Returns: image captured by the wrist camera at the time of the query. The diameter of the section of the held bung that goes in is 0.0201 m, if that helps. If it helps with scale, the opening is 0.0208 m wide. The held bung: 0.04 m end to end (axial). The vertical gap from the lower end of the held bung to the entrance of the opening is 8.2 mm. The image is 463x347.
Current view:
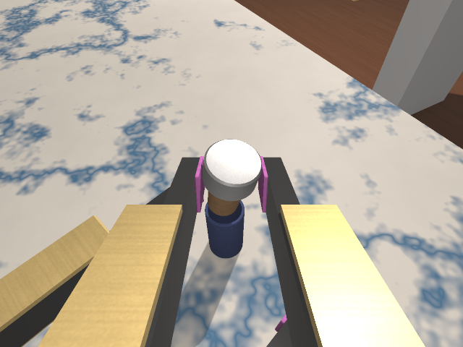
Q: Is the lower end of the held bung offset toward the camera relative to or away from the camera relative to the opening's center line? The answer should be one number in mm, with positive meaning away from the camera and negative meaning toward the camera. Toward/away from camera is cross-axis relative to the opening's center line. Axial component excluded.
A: -0.8

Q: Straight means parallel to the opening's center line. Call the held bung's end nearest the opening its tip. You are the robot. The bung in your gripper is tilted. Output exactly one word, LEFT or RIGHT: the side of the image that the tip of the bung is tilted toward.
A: LEFT
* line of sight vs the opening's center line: 34°
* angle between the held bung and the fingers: 61°
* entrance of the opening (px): [224, 208]
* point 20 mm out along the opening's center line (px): [223, 188]
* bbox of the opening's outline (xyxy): [207, 195, 241, 223]

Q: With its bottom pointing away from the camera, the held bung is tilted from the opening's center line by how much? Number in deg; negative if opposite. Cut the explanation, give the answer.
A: 6

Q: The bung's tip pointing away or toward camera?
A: away
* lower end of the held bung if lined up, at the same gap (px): [224, 201]
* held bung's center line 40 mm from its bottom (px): [233, 161]
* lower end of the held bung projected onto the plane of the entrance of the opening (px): [223, 210]
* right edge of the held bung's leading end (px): [237, 202]
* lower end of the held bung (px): [222, 202]
